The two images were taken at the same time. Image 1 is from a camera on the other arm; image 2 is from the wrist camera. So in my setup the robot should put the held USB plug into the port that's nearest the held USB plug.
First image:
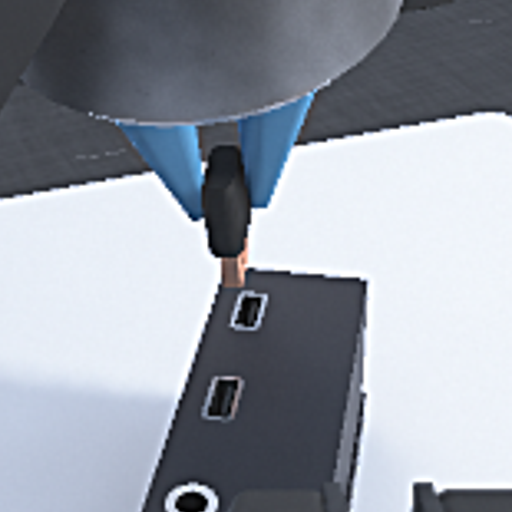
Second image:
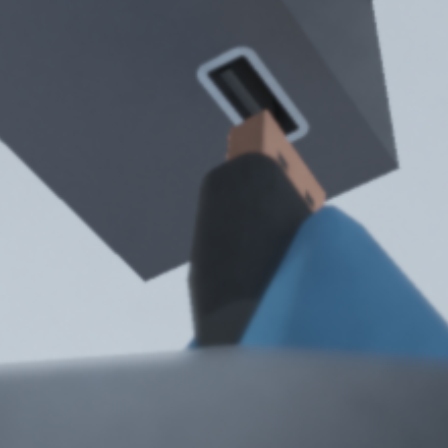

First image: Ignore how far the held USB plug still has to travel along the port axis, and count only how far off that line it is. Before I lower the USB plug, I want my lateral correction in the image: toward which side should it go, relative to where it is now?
The right.

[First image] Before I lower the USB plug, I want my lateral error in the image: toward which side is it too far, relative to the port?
The left.

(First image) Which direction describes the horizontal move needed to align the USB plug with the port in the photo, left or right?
Right

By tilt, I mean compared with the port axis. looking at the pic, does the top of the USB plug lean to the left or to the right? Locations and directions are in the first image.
left

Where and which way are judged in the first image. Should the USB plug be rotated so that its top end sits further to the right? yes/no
yes

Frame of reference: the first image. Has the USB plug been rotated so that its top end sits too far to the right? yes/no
no

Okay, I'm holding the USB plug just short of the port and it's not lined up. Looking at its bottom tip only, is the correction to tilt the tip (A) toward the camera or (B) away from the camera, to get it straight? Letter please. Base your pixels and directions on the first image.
A

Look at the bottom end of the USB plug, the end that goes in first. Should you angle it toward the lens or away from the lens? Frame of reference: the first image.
toward

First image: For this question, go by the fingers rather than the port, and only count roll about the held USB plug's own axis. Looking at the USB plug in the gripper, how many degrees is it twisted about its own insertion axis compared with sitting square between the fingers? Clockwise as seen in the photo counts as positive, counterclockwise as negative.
19°

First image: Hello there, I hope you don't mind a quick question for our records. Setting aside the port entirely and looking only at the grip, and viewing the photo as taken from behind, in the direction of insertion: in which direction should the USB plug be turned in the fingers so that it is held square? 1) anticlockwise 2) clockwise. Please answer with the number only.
1

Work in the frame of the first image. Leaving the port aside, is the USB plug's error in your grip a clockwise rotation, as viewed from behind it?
Yes
